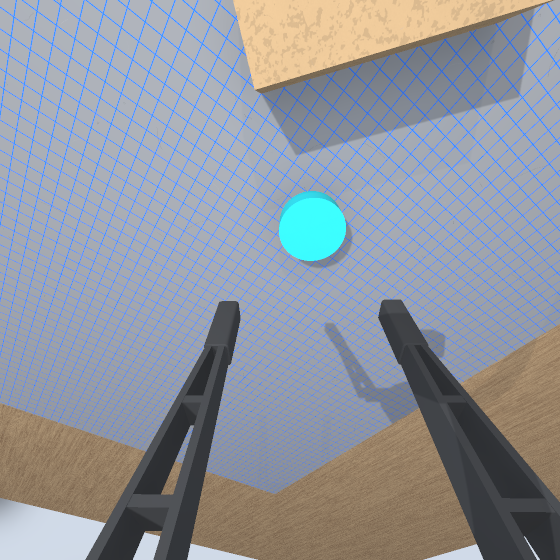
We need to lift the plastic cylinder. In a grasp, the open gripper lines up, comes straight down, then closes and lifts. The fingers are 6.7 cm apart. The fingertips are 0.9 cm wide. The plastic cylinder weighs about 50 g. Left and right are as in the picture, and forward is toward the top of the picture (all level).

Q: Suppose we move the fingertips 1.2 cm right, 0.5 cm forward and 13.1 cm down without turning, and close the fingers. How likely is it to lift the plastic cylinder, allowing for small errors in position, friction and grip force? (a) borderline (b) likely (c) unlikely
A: b

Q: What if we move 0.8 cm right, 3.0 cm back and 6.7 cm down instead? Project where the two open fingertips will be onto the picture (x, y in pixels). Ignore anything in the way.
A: [267, 285] and [357, 284]

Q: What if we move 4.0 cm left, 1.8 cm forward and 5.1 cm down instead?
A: [184, 233] and [294, 232]

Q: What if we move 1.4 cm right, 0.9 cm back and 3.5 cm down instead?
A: [272, 287] and [383, 285]

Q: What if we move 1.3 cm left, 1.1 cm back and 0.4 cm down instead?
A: [218, 321] and [348, 320]
